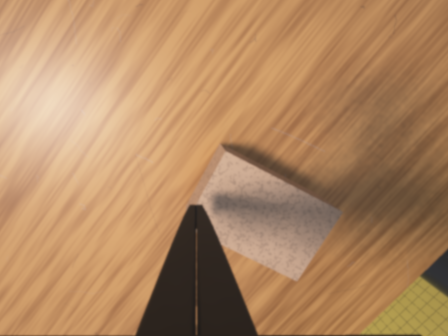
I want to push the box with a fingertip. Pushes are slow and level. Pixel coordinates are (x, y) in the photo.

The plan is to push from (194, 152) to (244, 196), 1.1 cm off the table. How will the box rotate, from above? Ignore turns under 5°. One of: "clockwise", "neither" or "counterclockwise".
neither
